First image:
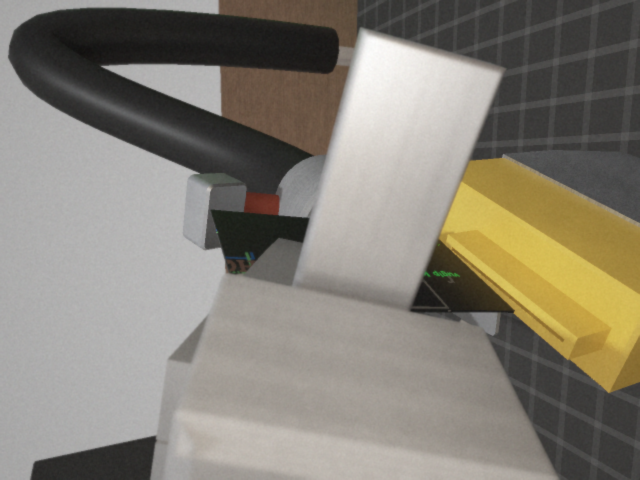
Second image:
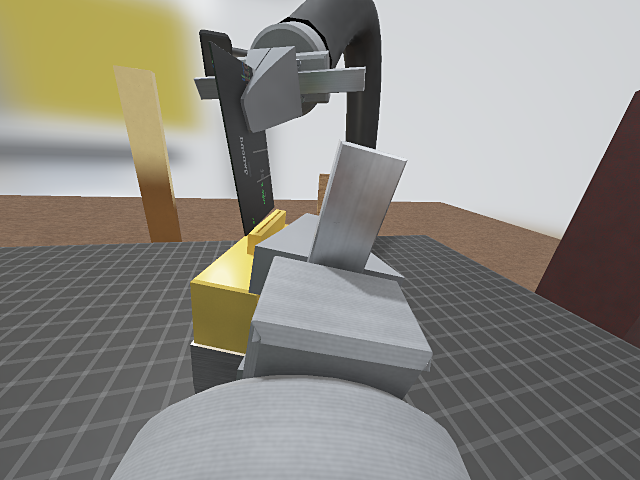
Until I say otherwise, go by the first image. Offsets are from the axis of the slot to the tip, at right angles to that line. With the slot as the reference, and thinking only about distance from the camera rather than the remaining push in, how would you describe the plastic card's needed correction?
Closer to the camera
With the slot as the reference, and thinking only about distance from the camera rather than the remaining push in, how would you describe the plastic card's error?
Further from the camera than the target
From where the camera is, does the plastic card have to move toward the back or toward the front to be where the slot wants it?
front
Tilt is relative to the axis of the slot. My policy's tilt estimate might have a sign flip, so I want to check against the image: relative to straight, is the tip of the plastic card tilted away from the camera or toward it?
The tip is tilted away from the camera.
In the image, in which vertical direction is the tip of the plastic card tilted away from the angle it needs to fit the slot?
Down
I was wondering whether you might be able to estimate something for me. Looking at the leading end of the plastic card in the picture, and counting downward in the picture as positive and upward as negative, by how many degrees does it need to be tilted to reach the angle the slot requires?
-11°
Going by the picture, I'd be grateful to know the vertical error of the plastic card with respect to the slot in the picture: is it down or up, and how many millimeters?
Up, 10 mm
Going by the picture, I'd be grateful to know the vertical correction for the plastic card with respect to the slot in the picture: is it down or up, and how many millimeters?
Down, 10 mm
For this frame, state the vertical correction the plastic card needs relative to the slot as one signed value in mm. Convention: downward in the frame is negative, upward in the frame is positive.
-10 mm
